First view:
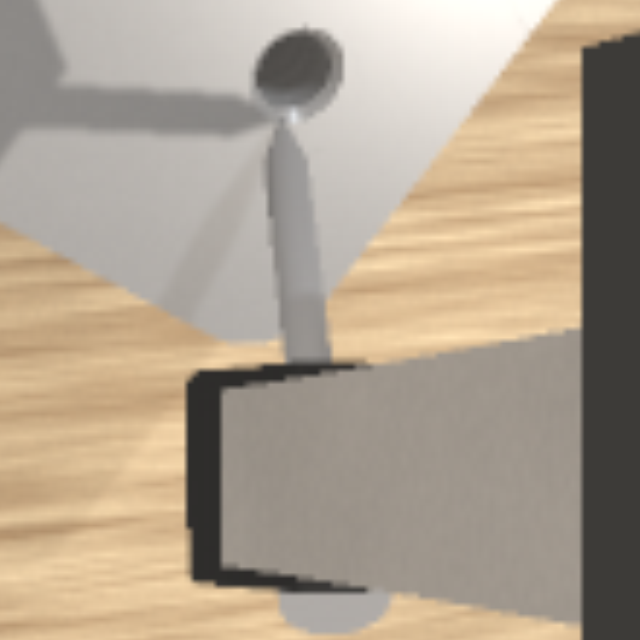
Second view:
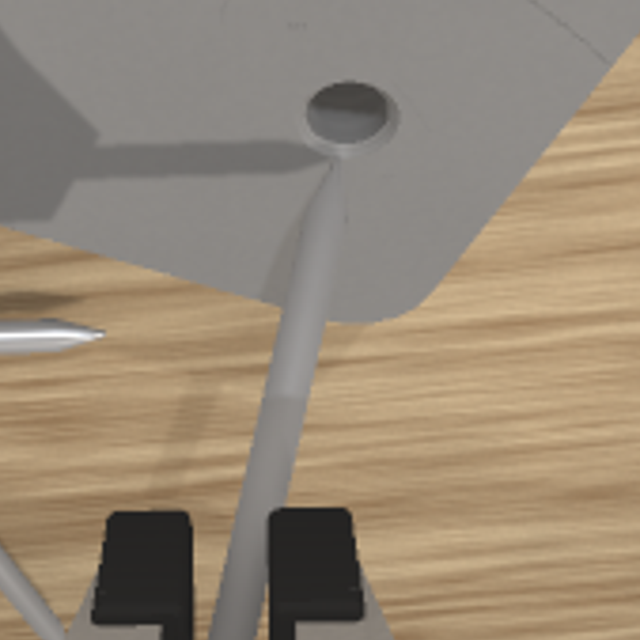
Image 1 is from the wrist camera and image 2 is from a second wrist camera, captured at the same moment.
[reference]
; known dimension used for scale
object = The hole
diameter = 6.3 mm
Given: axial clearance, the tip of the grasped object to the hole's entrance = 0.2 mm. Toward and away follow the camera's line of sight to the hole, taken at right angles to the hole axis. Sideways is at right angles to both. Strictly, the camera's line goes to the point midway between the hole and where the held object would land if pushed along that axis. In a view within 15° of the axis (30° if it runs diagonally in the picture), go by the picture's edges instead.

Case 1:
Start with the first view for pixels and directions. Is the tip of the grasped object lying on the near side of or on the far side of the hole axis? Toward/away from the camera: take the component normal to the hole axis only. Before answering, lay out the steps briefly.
The first view: tip at (280,120), hole at (297,75)
The second view: tip at (339,158), hole at (347,120)
Let g be the gap along the axis, d the offset away from the first view's camera, and s the offset to the right in the first view
s ≈ -3.2 mm
In the first view it looks 1.6 mm out along the axis: 0.57 g + 0.82 d + 0.01 s = 1.6
In the second view it looks -0.8 mm across the axis (right is positive): 0.73 d + 0.69 s = -0.8
Solving: g = 0.1 mm, d = 1.9 mm
=> Far side

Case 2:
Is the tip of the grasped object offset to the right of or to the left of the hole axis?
Left

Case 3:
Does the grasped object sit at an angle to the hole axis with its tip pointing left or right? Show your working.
Tip at (280,120)
30 mm back along its center line: (313,406)
If it were straight, that would be at (443,316)
The difference has a component of 158.8 px left
At about 14.56 px/mm, that's 158.8 / 14.56 = 10.9 mm
Its back end leans asin(10.9 / 30) = 21° that way, so its tip points right
=> Right

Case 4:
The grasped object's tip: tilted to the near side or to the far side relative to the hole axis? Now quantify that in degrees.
0°

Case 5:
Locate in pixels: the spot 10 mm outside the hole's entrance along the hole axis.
(348,134)

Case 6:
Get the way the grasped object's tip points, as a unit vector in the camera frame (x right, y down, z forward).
[-0.08, -0.76, 0.64]

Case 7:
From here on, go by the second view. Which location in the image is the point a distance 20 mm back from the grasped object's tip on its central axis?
(285,396)

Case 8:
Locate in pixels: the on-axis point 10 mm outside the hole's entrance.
(353,219)

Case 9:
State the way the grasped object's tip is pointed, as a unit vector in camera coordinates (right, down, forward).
[0.21, -0.94, 0.26]

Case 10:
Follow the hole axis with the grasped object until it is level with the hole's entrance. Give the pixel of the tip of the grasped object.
(339,155)

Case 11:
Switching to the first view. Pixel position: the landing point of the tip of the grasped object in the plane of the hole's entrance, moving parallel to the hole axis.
(279,118)
